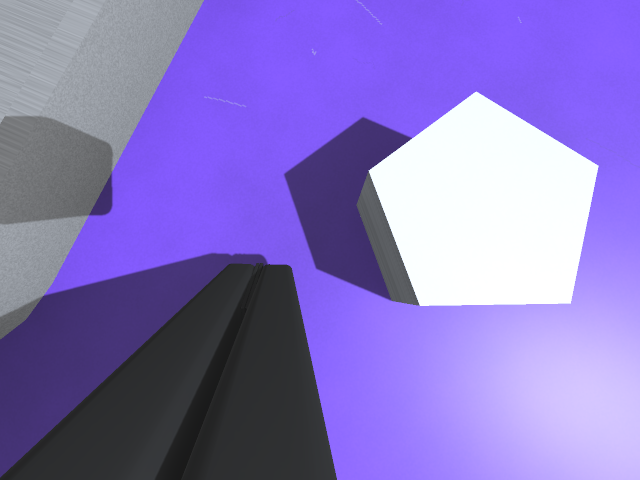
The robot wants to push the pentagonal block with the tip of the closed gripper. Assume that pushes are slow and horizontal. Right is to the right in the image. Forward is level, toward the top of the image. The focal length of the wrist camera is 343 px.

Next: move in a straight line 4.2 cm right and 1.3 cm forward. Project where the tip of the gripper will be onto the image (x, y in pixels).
[402, 235]

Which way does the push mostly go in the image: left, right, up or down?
right

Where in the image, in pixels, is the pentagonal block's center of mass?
[458, 219]

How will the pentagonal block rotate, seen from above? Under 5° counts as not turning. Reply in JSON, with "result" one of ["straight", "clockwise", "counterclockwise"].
{"result": "straight"}
